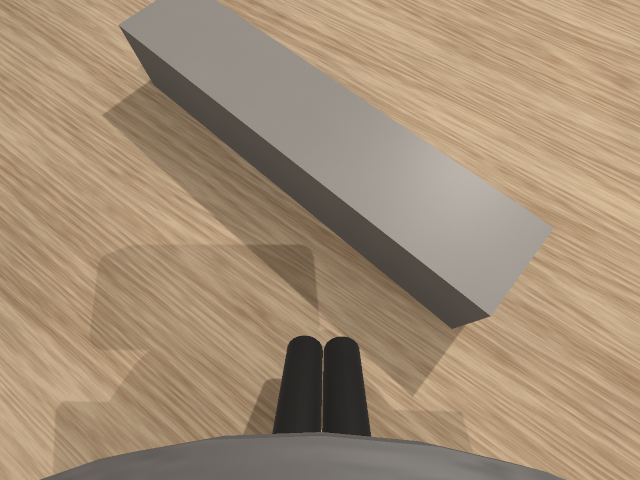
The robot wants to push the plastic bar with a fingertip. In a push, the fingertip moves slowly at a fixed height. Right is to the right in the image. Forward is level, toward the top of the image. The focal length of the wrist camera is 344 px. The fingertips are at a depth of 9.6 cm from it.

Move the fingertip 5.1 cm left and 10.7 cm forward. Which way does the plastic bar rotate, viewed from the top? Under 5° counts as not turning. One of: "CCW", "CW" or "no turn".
CW
